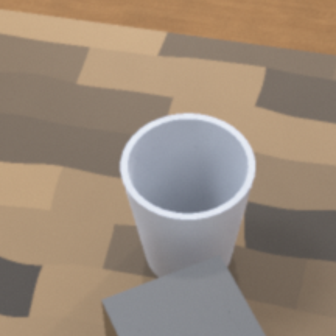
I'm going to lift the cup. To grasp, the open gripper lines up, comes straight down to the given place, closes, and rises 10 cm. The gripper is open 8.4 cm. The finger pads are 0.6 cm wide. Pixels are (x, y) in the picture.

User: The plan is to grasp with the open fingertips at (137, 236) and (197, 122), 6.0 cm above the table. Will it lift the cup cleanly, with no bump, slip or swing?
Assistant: Yes
